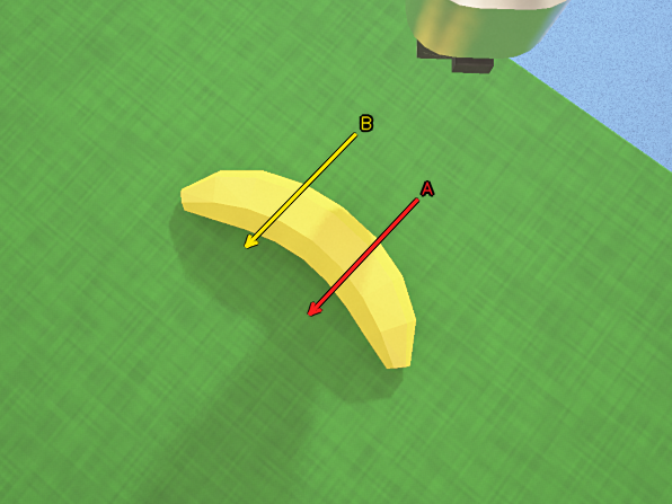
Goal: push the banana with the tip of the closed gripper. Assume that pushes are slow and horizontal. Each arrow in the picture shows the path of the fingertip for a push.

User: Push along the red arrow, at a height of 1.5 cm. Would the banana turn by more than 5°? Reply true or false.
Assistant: true
